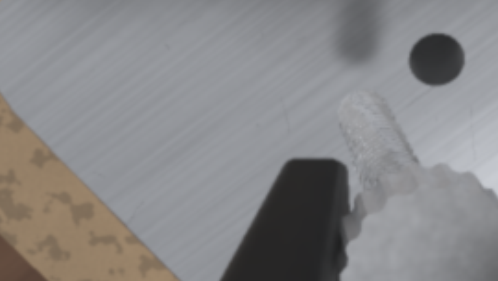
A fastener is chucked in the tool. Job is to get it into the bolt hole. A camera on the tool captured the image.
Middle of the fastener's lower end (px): (363, 114)
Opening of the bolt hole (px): (436, 59)
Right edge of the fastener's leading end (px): (388, 108)
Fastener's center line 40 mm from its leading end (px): (428, 259)
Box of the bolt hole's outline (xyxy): [408, 33, 464, 86]
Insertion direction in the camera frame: [-0.09, -0.32, 0.94]
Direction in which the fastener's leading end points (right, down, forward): [-0.18, -0.20, 0.96]
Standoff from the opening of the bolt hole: 10.7 mm
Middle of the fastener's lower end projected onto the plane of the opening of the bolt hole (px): (360, 78)
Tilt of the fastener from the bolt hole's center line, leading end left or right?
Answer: Left
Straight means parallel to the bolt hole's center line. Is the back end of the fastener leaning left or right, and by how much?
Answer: Right, 6.3°
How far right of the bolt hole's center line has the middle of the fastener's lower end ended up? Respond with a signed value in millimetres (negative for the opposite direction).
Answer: -9.6
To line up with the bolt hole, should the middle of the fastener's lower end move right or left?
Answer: Right
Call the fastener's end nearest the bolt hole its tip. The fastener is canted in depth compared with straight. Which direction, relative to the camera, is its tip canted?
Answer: Away from the camera
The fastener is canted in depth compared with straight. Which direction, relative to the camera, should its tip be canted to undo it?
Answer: Toward the camera
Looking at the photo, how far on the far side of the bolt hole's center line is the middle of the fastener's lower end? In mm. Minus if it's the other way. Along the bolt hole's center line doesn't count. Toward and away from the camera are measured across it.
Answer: 0.6
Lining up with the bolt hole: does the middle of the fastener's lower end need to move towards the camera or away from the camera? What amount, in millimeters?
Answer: Towards, 0.6 mm
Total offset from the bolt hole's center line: 9.6 mm
